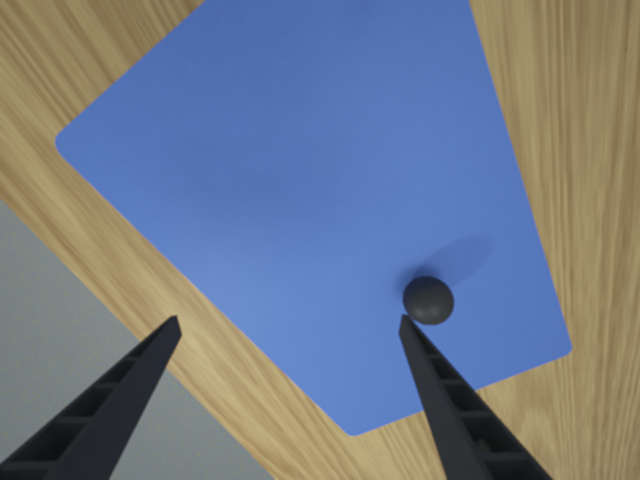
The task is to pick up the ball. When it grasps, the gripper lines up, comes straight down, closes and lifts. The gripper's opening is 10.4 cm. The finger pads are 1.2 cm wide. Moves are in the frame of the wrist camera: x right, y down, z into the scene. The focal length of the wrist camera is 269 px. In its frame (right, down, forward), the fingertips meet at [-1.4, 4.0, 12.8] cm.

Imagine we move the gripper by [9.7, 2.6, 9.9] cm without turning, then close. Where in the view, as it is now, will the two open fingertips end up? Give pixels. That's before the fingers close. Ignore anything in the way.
[357, 319] and [479, 318]

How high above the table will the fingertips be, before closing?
2.5 cm

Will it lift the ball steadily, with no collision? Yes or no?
No
